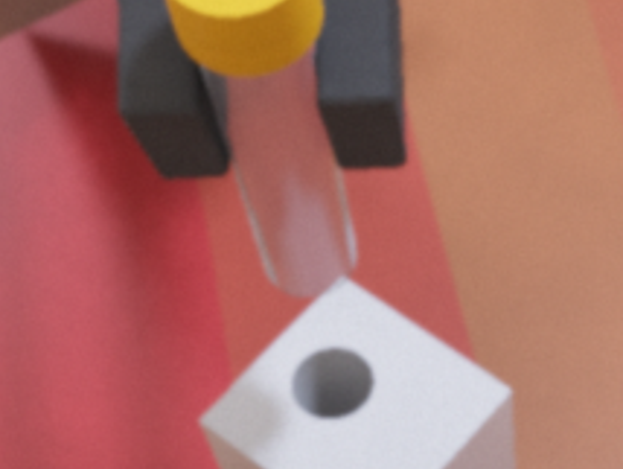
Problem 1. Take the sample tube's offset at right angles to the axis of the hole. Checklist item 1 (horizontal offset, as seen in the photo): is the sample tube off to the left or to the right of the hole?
Right

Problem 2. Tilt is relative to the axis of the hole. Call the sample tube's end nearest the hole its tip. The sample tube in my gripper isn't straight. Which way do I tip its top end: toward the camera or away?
Away from the camera.

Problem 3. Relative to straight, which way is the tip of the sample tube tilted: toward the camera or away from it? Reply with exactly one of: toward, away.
away

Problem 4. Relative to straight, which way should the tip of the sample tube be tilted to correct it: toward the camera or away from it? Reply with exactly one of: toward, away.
toward
